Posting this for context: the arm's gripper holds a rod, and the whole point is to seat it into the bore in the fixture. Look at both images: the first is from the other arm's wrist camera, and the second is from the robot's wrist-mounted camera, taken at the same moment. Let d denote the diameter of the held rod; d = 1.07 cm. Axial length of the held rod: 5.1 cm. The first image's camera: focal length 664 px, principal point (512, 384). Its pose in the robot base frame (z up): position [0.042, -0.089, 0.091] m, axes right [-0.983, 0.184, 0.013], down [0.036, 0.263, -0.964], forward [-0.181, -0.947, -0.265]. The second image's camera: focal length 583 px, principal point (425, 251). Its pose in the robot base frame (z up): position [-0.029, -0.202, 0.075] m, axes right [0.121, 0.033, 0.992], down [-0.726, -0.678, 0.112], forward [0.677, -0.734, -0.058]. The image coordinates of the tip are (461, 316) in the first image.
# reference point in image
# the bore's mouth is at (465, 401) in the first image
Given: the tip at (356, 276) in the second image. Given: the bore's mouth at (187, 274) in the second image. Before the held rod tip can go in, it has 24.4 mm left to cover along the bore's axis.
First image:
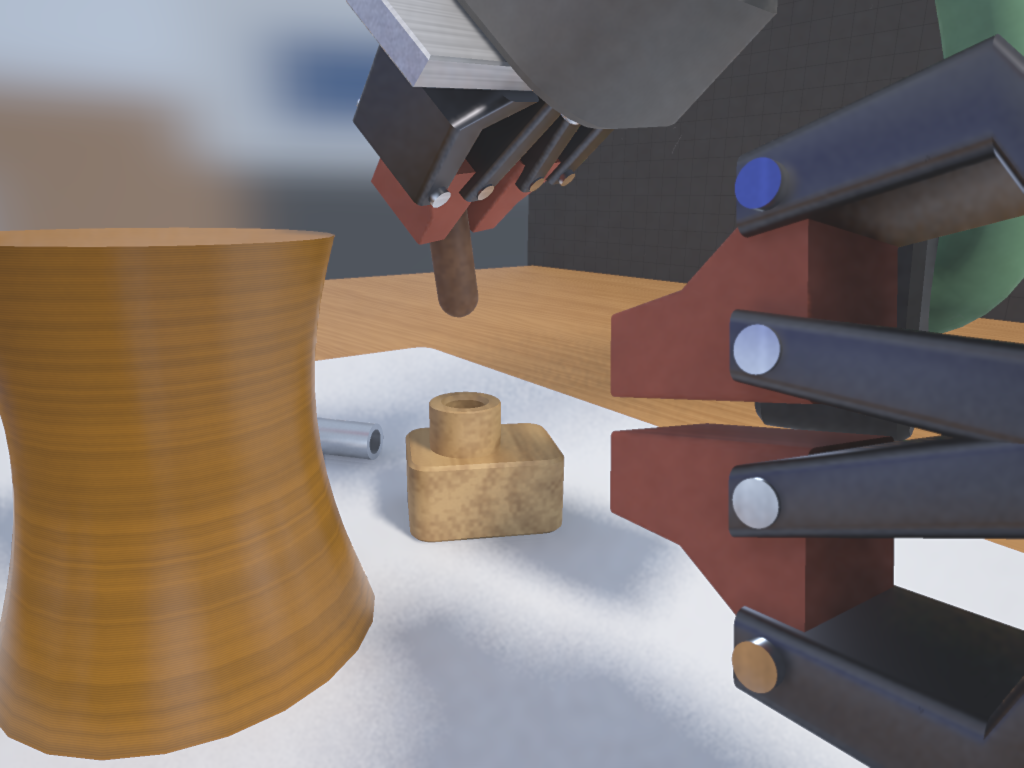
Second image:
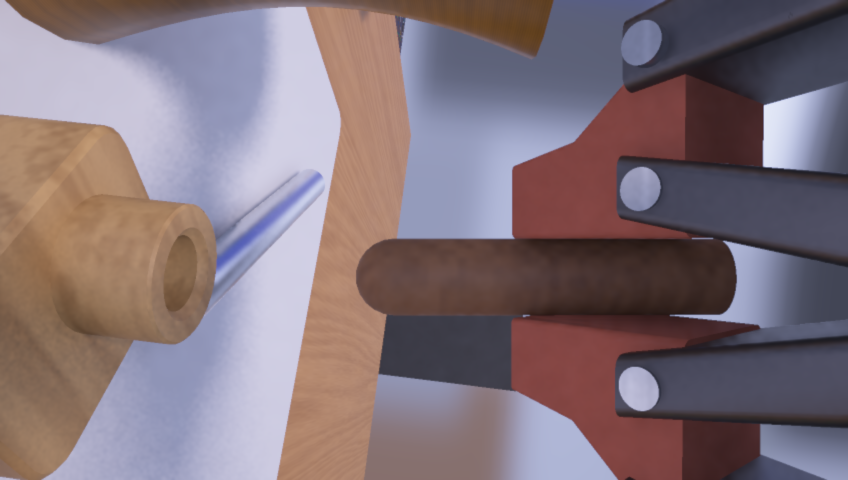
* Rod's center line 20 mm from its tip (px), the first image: (450, 240)
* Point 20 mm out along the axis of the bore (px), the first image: (464, 331)
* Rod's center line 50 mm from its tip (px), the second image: (711, 276)
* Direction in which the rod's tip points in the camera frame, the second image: [-1.00, 0.00, -0.02]
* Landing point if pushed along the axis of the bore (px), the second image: (186, 257)
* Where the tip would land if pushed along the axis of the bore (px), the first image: (461, 403)
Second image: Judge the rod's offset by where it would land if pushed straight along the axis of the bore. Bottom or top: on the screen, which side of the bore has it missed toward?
top
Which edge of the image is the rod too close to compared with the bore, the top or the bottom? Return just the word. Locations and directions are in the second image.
top
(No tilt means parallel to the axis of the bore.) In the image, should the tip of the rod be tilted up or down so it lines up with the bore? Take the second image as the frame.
up
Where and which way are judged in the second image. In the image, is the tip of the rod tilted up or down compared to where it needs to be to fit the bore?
down
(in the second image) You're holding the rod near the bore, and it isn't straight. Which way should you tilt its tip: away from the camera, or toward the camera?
away
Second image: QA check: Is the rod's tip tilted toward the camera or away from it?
The tip is tilted 4° toward the camera.
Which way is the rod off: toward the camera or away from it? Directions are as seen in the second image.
Toward the camera, 1 mm.
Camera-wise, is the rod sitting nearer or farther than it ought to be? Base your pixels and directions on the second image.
nearer
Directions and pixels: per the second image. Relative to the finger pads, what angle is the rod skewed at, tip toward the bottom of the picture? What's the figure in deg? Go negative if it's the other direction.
0
